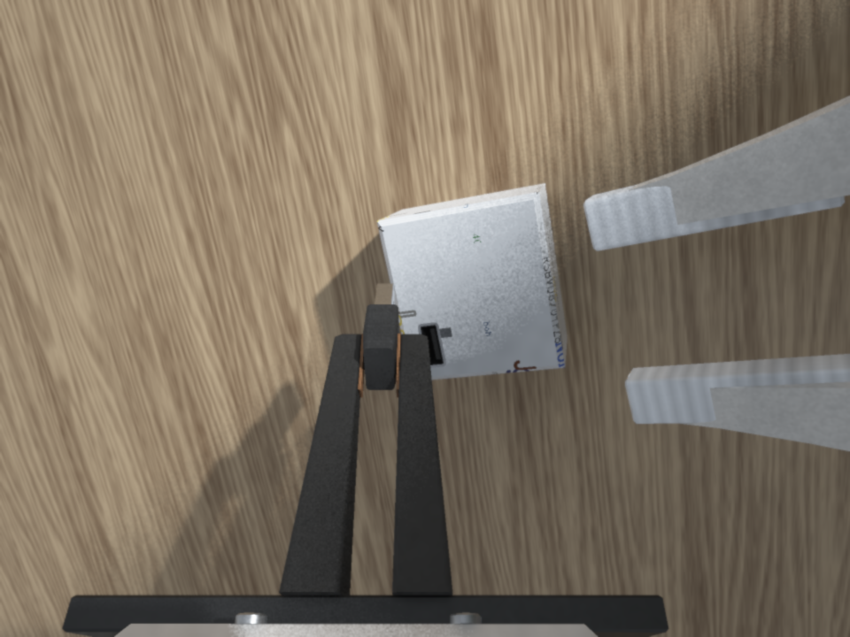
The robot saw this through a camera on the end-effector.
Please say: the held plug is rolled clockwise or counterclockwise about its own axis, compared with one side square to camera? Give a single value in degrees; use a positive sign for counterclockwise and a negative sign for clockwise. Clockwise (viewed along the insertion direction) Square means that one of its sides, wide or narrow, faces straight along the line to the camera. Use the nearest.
7
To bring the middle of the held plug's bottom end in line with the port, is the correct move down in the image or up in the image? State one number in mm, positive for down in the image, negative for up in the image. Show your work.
Leading end at (386, 301), port at (432, 345)
Gap along the axis ≈ 12.1 mm
Pushed straight in, it lands at (399, 290)
Its miss has a component of 52.2 px up in the image
Scale that way ≈ 3.25 px/mm
Offset = 52.2 / 3.25 = 16.1 mm
Final answer: 16.1
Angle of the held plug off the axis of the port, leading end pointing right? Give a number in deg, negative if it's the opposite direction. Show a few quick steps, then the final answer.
Leading end at (386, 301)
20 mm back along its center line: (381, 345)
If it were straight, that would be at (360, 324)
The difference has a component of 18.7 px right
At about 3.93 px/mm, that's 18.7 / 3.93 = 4.8 mm
Its rear end leans asin(4.8 / 20) = 14° that way, so its leading end points left
Final answer: -14
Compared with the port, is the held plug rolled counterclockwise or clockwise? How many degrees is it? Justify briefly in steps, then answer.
Across its leading end, its midline runs from (378, 301) to (394, 301)
Matched to the port, that would run from (378, 303) to (394, 300)
So it's rolled about 14° clockwise
Final answer: 14 deg clockwise
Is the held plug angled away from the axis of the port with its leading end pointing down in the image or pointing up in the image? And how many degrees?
16 deg up
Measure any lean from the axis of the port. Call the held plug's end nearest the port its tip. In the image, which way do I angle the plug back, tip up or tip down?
Tip down
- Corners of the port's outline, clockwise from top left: (420, 326), (435, 324), (443, 364), (428, 365)
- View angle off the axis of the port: 25 deg
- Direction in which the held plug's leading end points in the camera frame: [0.00, -0.56, 0.83]
